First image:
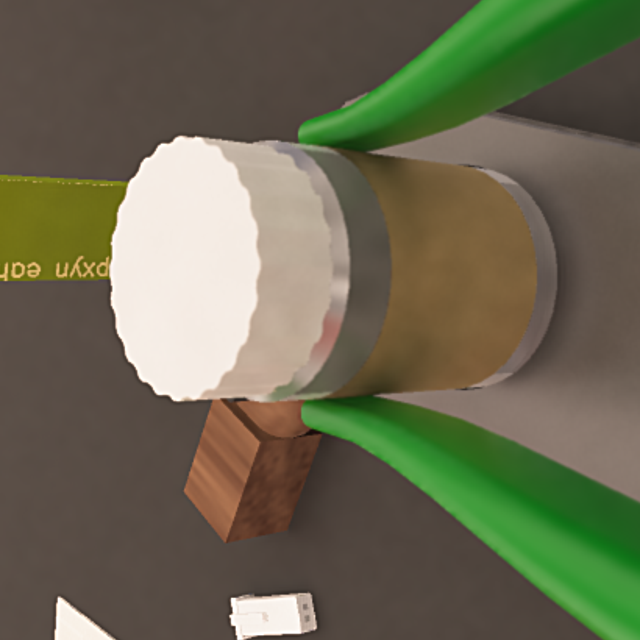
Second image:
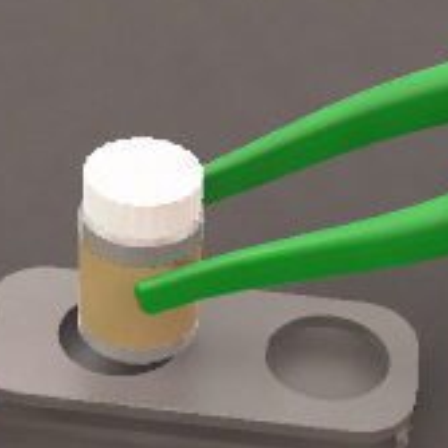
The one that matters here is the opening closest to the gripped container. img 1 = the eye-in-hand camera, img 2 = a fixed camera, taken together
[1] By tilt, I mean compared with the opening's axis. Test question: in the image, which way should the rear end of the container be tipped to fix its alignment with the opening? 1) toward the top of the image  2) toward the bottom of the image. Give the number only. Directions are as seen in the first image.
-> 2
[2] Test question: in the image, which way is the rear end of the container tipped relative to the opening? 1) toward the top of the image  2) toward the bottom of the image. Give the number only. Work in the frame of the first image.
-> 1
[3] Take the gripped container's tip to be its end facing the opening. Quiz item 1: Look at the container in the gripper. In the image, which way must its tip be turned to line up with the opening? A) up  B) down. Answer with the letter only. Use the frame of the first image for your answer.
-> A
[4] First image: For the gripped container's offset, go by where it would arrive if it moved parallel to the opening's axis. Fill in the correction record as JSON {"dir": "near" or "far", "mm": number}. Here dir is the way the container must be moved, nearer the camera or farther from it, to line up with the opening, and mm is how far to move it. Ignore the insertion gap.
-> {"dir": "far", "mm": 5.1}
